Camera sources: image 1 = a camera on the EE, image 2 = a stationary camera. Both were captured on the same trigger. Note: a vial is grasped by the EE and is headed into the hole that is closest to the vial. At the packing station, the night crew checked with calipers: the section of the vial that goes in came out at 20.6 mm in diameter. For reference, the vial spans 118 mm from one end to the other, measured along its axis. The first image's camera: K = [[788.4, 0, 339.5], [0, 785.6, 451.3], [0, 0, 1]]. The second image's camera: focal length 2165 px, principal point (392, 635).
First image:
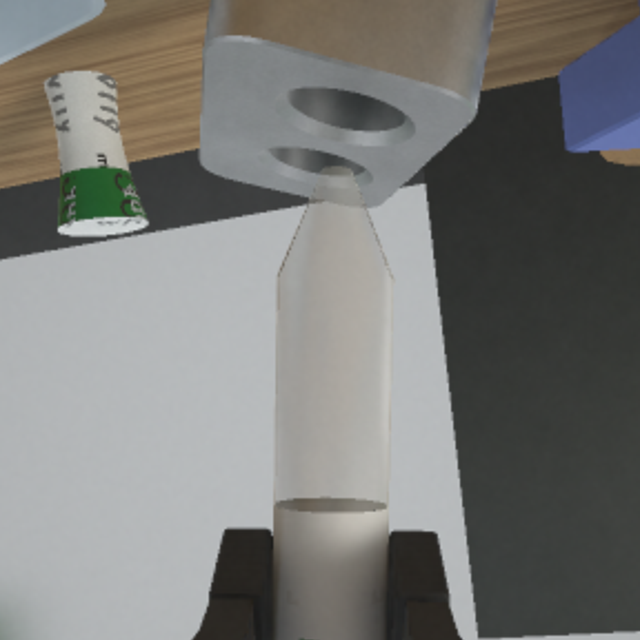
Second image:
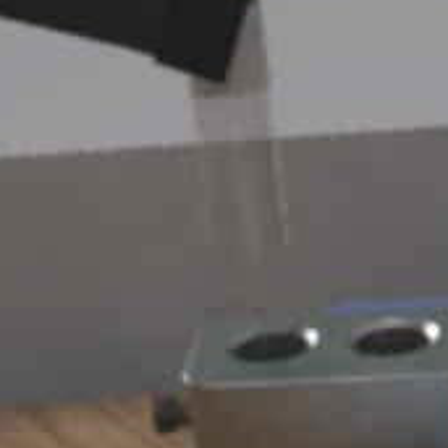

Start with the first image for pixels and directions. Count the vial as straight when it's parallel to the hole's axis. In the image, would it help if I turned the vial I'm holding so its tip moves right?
Yes

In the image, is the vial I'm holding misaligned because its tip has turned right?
No

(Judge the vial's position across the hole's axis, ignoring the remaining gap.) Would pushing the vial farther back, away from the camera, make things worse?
No

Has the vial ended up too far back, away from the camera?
No

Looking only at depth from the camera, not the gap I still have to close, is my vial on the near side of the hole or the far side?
It's on the near side.
